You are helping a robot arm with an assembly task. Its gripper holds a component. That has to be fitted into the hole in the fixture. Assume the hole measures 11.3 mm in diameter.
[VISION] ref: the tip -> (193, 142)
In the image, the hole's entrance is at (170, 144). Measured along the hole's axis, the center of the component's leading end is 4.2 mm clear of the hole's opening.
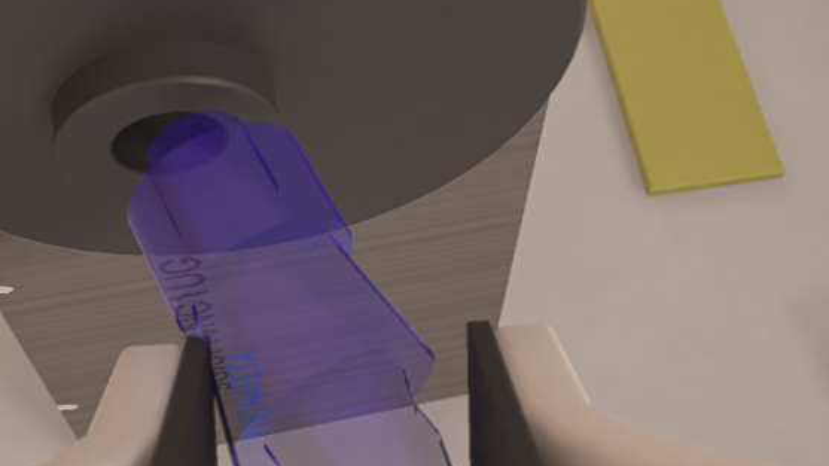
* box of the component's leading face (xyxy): [148, 110, 236, 174]
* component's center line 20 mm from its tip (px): (283, 311)
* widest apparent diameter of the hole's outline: 115 px
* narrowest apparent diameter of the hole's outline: 60 px
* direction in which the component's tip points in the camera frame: [-0.49, -0.72, 0.49]
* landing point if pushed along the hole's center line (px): (187, 106)
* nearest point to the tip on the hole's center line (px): (175, 180)
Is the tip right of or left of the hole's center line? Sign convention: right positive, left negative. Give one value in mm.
2.1
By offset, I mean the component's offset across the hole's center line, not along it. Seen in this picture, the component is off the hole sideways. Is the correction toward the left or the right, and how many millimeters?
Toward the left, 2.1 mm
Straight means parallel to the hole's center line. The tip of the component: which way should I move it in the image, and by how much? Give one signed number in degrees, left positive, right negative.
-16°
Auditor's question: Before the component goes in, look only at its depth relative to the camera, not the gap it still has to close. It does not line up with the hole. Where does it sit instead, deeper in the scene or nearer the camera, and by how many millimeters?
Nearer the camera, 6.5 mm
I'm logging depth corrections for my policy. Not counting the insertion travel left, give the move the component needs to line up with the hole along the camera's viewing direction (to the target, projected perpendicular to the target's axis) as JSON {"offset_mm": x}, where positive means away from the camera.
{"offset_mm": 6.5}
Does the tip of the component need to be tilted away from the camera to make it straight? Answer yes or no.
no
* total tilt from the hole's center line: 17°
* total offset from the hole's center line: 6.9 mm
